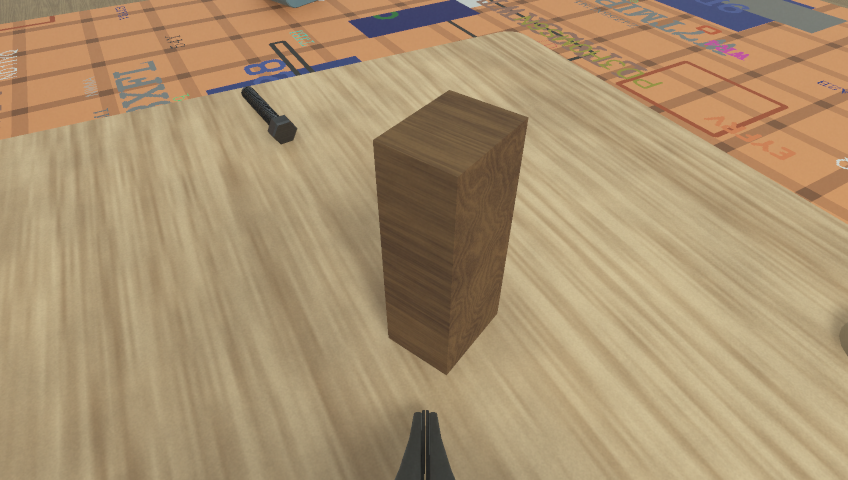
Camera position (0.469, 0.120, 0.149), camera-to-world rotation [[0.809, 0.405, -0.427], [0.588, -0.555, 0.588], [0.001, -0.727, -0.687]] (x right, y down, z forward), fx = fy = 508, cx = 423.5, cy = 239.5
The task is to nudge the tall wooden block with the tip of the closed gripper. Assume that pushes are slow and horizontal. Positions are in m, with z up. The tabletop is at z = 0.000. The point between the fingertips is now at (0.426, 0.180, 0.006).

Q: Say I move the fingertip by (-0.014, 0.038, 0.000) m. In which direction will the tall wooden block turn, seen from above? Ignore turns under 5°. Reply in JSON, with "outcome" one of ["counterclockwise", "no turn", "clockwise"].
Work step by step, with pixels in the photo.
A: The push goes from (425, 421) to (457, 316).
In the photo, it goes mostly up.
The center of mass is at (447, 244). Projected to the push's height, it's at (444, 314).
The push's line passes right of the center of mass.
Pushing up, right of the center of mass, turns it counterclockwise.
Answer: {"outcome": "counterclockwise"}

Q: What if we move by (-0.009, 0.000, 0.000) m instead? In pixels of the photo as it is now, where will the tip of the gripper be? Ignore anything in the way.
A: (401, 405)

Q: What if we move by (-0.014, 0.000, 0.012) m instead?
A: (385, 374)

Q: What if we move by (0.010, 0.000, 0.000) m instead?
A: (452, 439)

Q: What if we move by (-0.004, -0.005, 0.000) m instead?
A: (403, 427)

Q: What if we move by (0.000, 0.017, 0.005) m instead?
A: (457, 371)
